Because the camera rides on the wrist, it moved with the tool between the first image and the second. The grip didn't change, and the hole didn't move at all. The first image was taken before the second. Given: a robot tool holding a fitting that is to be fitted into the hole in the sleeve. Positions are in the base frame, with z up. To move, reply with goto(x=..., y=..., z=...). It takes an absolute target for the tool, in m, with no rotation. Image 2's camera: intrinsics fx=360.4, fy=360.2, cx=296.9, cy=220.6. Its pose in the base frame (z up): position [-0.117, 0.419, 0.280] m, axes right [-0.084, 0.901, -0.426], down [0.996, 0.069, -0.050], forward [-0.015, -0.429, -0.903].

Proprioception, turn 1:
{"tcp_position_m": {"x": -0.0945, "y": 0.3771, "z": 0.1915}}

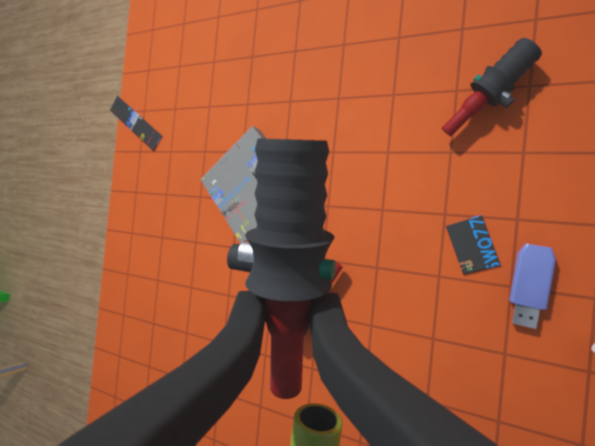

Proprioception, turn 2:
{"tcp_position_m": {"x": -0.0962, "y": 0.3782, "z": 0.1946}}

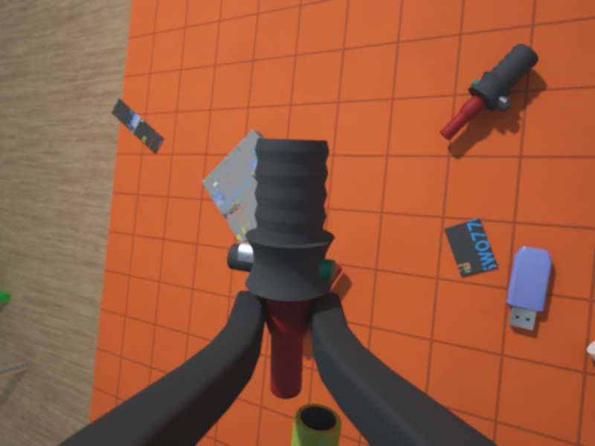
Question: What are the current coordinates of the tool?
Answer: {"x": -0.0962, "y": 0.3782, "z": 0.1946}
